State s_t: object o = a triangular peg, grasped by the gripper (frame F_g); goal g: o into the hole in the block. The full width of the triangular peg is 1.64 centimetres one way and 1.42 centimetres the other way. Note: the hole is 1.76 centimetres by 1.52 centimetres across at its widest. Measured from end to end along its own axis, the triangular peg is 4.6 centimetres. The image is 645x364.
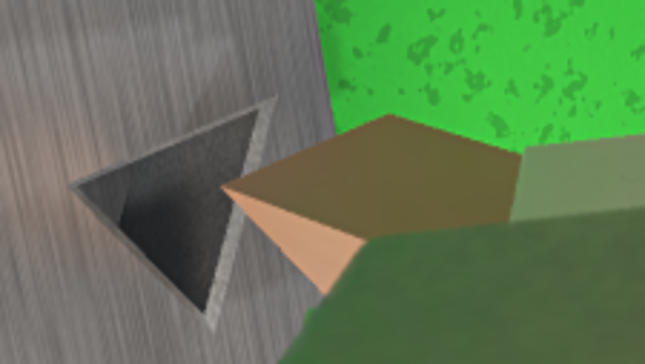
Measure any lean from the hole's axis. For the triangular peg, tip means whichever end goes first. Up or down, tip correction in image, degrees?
Down 2°
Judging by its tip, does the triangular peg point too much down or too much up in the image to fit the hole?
up
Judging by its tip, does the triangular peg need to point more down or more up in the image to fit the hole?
down
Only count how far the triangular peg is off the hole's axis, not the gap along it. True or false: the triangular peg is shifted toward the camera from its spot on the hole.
False
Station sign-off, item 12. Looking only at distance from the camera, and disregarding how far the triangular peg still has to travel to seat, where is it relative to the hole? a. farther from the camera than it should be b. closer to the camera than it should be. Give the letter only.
a
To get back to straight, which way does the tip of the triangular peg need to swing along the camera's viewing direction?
Toward the camera
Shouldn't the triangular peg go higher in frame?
No
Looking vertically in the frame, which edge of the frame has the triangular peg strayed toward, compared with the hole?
The top edge
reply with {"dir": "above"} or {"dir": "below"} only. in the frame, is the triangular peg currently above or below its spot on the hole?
{"dir": "above"}
